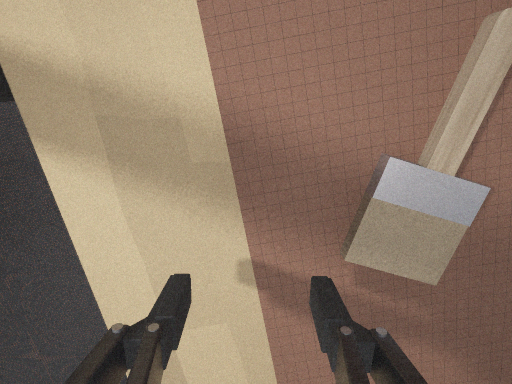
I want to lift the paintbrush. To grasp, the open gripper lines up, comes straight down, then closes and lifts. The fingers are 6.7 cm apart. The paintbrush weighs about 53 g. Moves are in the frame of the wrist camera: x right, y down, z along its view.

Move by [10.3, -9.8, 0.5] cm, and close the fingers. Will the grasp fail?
No.
